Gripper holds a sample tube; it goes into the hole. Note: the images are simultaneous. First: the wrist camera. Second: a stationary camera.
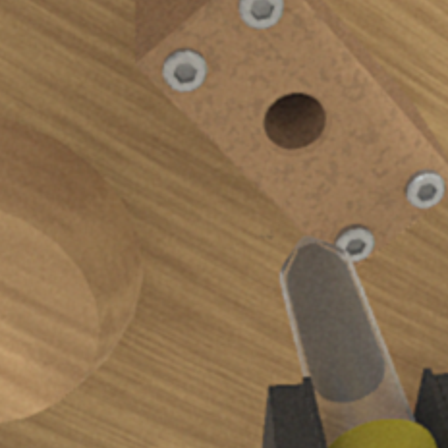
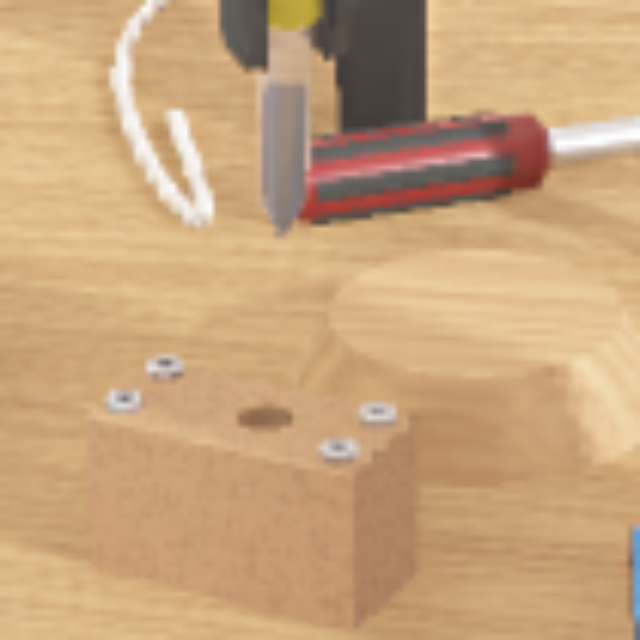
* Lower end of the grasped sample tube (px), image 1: [306, 243]
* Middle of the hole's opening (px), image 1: [295, 123]
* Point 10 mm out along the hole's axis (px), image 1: [305, 152]
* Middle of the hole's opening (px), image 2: [266, 414]
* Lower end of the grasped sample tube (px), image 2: [282, 236]
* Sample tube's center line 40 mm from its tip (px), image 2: [287, 30]
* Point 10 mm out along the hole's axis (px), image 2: [264, 365]
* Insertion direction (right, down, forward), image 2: [0.03, 0.84, 0.55]
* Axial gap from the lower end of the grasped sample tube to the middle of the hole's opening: 35 mm
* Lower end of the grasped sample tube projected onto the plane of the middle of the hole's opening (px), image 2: [285, 410]
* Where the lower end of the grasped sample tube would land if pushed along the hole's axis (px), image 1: [271, 125]

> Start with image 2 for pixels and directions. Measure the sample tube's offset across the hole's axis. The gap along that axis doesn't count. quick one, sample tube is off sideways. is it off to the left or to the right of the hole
to the right

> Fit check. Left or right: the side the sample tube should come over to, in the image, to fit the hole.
Left

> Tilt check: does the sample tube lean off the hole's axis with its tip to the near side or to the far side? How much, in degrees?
Far side, 5°

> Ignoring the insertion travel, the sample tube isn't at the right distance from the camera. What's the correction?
Bring it closer to the camera.

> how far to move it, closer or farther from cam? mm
closer, 1 mm

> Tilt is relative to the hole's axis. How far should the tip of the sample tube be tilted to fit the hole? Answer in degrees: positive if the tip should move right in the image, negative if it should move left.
+2°

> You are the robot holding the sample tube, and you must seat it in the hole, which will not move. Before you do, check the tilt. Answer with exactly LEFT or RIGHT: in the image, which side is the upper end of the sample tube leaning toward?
RIGHT

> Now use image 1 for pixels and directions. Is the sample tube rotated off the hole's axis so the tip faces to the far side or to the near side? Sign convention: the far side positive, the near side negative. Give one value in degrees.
5
